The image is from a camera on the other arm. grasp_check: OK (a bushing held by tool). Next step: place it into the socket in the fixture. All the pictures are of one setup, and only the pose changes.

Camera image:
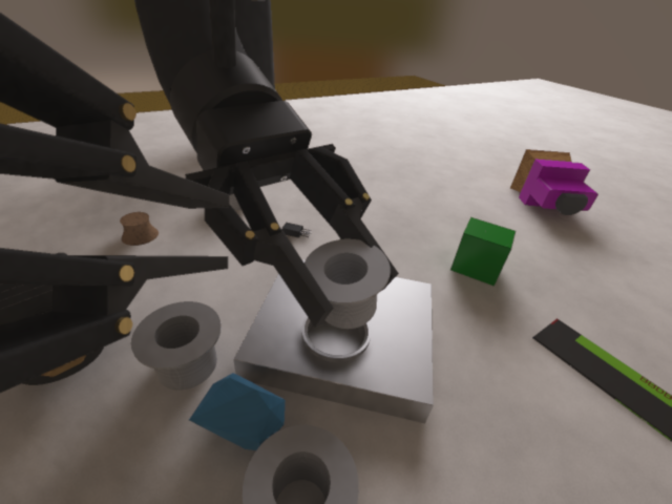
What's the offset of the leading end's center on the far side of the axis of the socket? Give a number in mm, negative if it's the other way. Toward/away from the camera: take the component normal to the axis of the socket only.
3.9
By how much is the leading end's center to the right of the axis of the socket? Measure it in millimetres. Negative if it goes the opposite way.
5.3
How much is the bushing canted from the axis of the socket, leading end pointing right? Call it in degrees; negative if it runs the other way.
6.8
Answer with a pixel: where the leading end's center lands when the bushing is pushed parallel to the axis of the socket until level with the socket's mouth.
(345, 325)

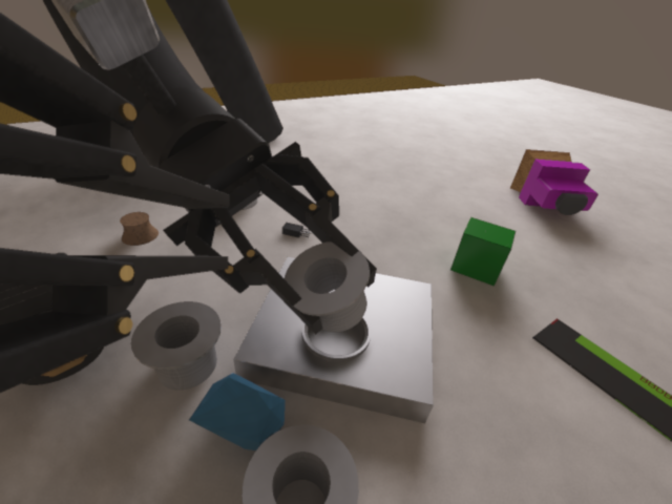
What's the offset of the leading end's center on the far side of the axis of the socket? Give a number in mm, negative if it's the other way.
3.2
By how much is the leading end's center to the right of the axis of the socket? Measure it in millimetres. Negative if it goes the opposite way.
-0.4
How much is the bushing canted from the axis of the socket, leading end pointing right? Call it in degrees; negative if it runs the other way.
16.5
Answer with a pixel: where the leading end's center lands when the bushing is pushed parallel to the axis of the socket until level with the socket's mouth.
(336, 324)

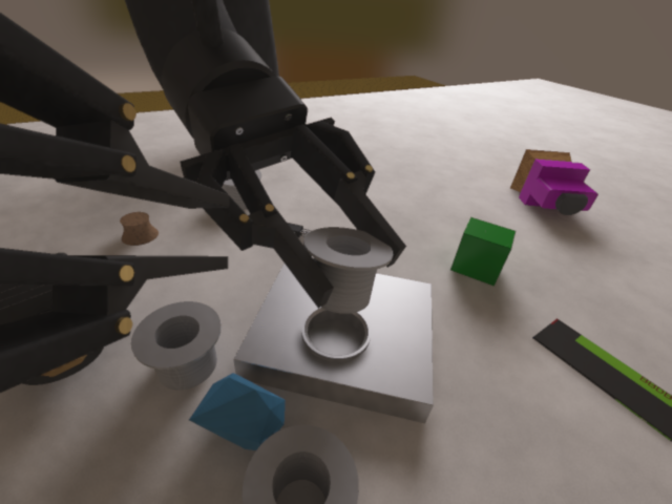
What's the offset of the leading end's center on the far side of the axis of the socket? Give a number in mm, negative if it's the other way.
-2.2
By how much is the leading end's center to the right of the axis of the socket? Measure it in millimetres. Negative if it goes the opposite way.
-0.6
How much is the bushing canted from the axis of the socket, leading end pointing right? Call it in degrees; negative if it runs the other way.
-3.4
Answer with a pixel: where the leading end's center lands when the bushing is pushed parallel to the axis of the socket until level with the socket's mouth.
(335, 331)

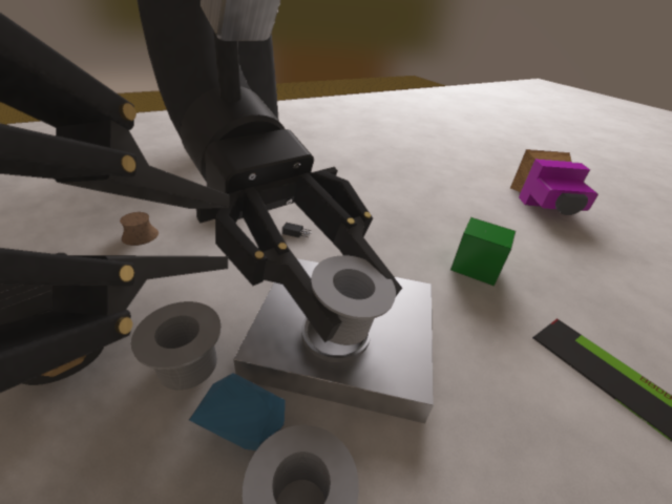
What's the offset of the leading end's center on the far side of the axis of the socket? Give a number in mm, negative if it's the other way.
-3.1
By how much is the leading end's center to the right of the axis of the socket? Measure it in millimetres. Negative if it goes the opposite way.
2.6
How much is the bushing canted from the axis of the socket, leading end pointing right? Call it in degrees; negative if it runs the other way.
-7.8
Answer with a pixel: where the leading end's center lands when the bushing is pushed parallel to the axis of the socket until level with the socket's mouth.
(340, 332)

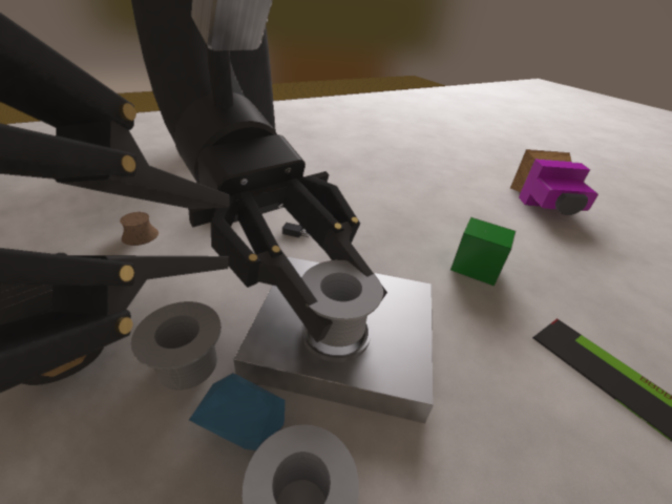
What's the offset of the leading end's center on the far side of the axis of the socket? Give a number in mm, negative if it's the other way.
0.0
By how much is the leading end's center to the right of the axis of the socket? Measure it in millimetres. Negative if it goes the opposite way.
0.0
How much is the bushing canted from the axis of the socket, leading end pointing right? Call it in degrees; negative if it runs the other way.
0.0
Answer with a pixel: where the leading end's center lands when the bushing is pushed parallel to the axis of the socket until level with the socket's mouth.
(336, 328)

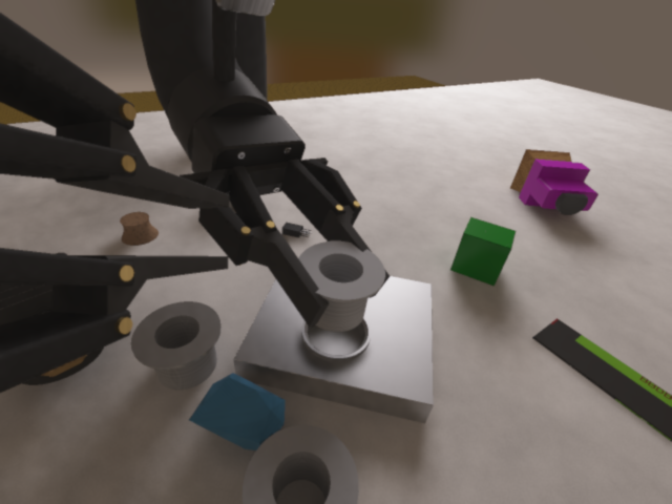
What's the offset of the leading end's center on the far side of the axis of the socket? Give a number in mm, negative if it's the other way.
-2.2
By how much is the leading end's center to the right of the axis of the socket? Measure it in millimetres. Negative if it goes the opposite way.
-2.3
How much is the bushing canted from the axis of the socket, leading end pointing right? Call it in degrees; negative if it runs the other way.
-1.7
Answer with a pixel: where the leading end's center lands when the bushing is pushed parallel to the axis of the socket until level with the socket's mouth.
(332, 330)

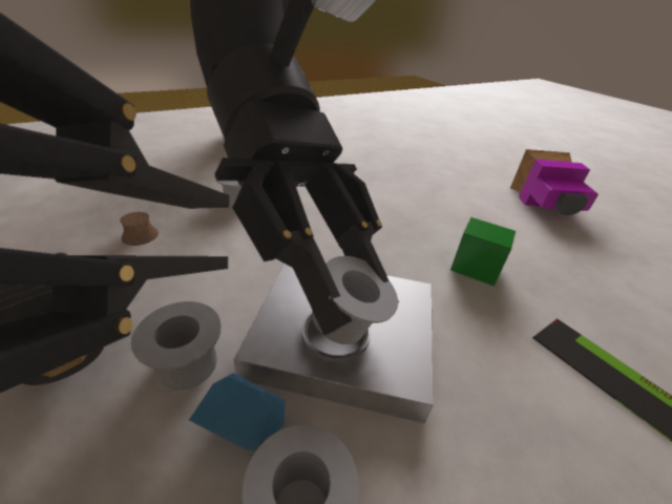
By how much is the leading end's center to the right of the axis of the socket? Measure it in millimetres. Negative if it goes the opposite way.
0.4
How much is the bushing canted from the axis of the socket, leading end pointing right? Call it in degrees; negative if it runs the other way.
-19.9
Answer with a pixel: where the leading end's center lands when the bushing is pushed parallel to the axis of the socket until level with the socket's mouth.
(337, 328)

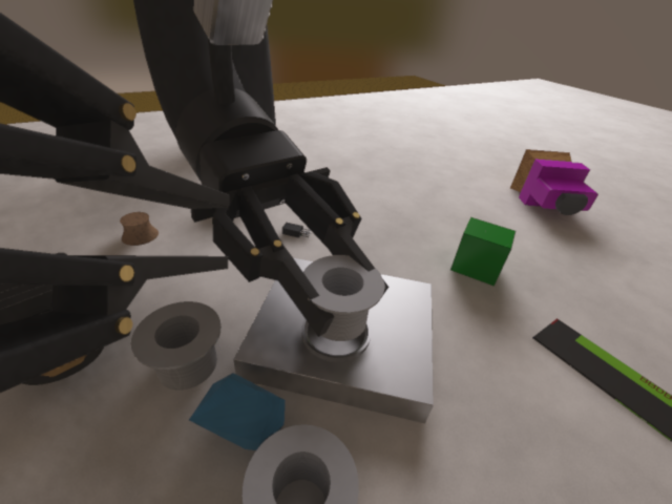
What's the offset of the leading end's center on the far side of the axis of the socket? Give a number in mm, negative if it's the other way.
2.5
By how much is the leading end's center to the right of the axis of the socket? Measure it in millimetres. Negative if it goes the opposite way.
0.6
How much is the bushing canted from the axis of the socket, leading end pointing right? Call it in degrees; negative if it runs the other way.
0.0
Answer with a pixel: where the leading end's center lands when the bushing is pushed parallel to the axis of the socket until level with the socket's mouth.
(337, 325)
